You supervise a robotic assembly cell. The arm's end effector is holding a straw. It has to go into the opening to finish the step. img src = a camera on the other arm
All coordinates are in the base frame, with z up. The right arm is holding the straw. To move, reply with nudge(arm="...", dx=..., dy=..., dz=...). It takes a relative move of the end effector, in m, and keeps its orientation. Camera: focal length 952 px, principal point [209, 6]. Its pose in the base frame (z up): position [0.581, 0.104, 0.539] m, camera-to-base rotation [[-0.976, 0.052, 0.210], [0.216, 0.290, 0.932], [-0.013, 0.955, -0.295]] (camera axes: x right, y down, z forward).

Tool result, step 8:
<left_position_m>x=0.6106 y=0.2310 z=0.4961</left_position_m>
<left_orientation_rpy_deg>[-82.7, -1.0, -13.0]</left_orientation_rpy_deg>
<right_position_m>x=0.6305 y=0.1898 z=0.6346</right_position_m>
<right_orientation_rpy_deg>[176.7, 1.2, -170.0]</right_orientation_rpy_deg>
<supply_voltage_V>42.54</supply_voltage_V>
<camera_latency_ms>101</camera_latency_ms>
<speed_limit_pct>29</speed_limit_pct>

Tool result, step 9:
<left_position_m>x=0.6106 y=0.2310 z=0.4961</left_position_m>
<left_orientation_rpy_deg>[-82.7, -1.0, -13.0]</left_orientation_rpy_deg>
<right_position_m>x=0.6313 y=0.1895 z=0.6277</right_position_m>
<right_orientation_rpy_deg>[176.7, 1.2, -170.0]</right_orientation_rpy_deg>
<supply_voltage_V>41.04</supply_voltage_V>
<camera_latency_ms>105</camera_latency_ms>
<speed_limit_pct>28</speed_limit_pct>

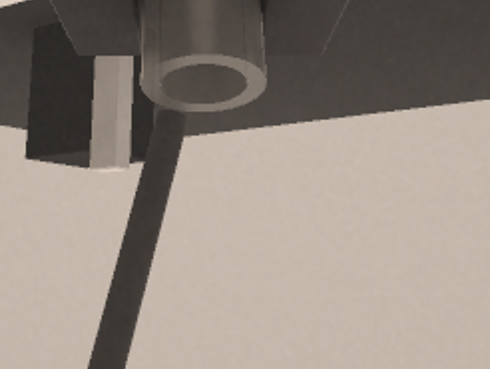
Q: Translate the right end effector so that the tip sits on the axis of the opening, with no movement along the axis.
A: nudge(arm="right", dx=-0.0057, dy=-0.0065, dz=-0.0021)

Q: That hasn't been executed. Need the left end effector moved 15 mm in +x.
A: nudge(arm="left", dx=0.0150, dy=0.0000, dz=0.0000)
